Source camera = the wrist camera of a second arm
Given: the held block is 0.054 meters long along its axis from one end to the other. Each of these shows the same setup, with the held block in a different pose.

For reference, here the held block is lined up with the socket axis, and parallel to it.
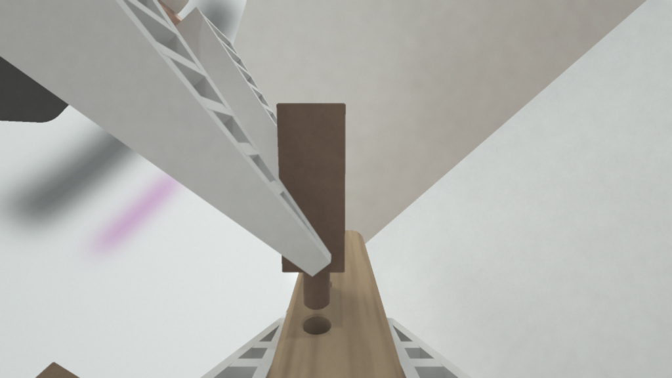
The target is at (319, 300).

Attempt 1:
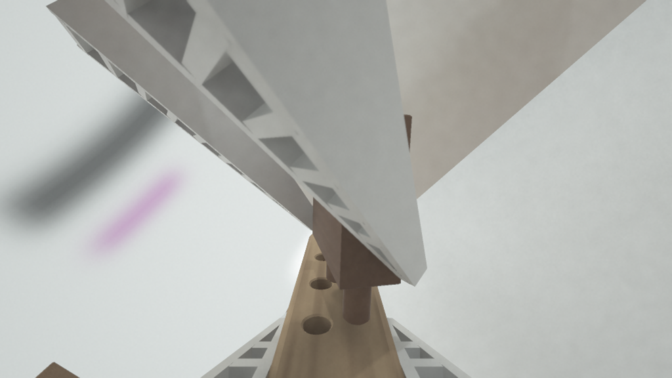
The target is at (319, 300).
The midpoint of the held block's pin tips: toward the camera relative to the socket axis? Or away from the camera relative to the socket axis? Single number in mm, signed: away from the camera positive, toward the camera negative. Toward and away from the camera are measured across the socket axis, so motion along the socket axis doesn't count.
-4
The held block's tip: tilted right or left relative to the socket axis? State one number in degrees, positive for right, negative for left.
-2
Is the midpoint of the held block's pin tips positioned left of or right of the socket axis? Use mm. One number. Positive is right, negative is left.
8
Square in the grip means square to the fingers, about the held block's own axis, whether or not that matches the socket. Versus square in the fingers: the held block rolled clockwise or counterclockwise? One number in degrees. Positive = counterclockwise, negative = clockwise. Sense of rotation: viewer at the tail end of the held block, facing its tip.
-20
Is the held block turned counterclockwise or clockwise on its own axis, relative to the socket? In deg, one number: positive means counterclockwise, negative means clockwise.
13
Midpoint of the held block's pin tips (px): (345, 295)
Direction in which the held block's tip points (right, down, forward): [-0.03, 0.99, 0.14]

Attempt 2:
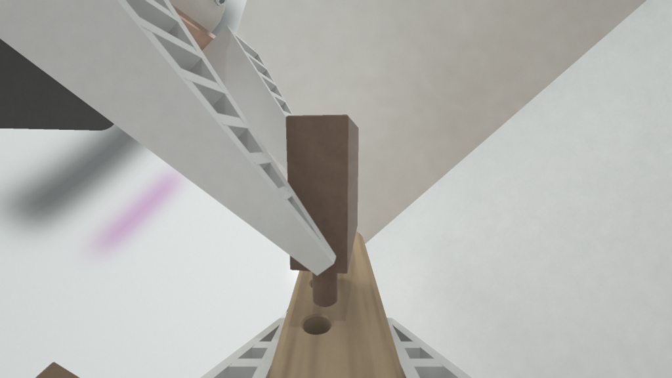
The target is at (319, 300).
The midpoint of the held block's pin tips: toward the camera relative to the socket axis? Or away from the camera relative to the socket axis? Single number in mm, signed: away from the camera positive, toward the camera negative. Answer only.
4
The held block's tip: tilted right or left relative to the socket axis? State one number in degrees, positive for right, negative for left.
0
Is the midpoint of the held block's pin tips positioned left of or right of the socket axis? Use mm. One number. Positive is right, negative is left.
4
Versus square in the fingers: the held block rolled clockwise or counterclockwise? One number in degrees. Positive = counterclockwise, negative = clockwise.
-1
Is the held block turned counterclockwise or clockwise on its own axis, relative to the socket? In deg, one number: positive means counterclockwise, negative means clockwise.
-8
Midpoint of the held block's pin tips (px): (331, 281)
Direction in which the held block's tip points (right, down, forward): [0.00, 0.99, 0.16]

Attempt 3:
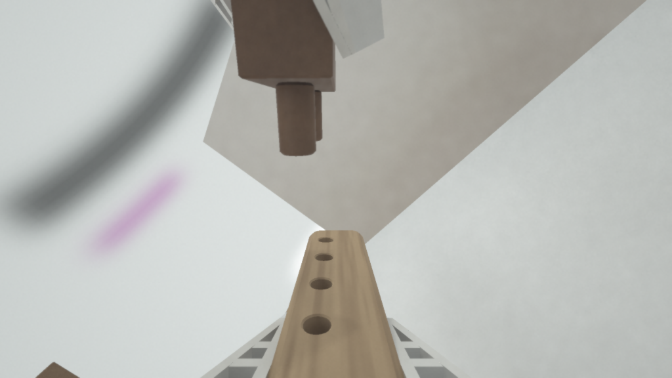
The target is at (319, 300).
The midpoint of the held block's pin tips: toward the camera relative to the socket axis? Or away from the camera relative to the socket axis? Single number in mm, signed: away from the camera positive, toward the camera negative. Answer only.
-14
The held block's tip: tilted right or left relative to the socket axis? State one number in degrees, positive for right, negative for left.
1
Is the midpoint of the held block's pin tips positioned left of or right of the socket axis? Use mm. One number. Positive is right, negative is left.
-4
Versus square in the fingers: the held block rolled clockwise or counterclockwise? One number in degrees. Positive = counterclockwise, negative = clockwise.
-25
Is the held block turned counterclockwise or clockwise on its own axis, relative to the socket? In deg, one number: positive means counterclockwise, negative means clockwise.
0
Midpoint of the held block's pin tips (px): (304, 145)
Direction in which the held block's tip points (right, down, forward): [0.00, 0.96, 0.29]

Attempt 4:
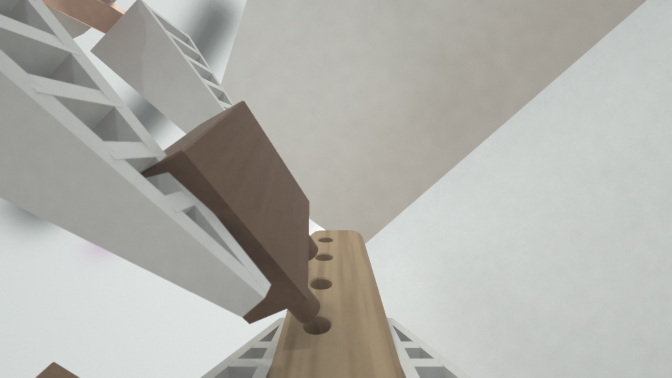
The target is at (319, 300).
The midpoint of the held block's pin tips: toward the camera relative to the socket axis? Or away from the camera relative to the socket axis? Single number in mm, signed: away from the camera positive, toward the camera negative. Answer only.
-2
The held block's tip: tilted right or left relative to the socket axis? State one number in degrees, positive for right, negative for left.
28
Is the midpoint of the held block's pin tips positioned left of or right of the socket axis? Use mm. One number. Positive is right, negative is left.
-3
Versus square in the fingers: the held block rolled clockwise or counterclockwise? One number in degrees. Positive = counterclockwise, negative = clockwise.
-5
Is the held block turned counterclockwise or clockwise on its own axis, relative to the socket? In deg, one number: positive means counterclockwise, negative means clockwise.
0
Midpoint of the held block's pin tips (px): (309, 279)
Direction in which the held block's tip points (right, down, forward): [0.44, 0.77, 0.46]

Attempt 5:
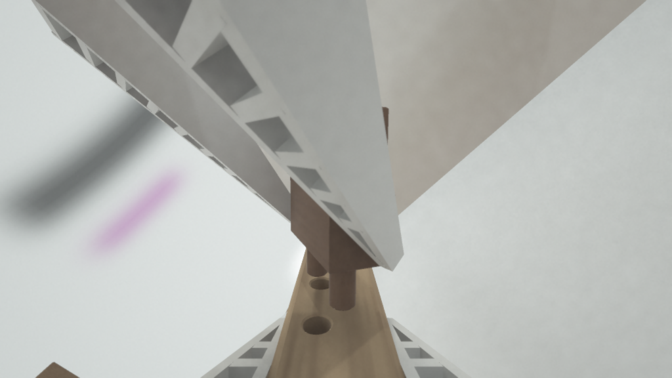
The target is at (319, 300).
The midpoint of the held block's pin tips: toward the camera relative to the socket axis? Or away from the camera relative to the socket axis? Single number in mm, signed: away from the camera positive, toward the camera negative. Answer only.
-1
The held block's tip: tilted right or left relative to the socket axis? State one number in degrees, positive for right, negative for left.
-1
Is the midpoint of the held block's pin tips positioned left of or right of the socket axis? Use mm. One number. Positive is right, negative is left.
3
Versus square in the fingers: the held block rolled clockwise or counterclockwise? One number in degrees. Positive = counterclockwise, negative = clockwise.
-16
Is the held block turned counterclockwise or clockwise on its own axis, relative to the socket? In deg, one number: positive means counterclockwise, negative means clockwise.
22
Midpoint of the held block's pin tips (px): (328, 287)
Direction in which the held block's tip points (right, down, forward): [-0.01, 0.99, 0.10]

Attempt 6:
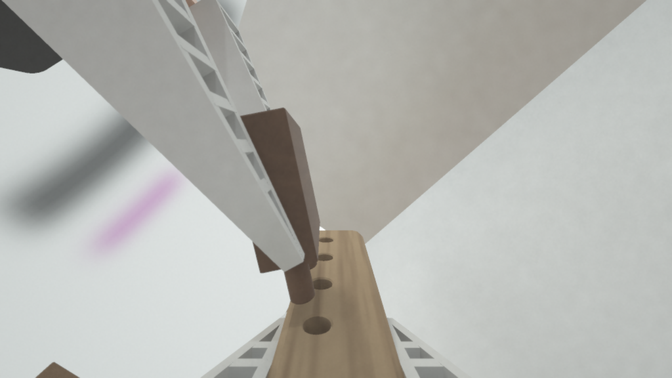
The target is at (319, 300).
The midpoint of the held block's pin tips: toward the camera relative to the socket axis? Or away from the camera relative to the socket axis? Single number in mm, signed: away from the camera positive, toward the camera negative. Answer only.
4
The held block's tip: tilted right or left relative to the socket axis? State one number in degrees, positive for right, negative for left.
11
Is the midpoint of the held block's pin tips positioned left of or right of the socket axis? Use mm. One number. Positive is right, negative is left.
-4
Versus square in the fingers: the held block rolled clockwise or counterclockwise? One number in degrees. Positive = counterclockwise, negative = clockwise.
0
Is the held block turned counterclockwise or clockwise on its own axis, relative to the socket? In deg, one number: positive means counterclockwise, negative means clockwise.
3
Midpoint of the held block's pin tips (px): (305, 280)
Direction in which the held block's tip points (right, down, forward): [0.19, 0.97, 0.12]

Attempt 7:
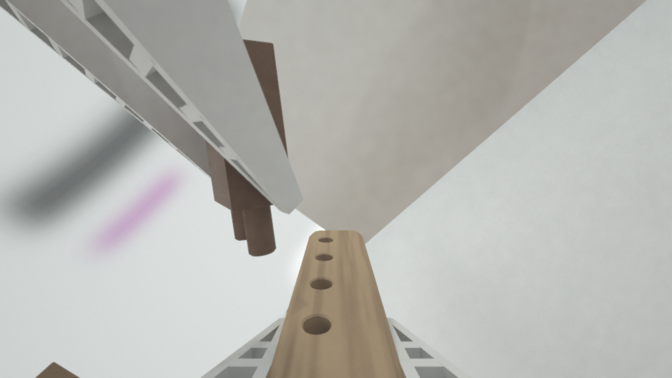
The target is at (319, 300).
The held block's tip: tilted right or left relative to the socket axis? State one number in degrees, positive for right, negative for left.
6
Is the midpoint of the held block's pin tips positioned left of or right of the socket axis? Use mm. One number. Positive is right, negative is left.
-21
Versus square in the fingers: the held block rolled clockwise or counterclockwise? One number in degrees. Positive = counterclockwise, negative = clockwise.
-10
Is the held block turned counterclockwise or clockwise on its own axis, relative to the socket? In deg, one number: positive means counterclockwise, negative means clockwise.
30
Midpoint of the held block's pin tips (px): (253, 244)
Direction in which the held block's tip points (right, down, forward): [0.12, 0.99, 0.08]
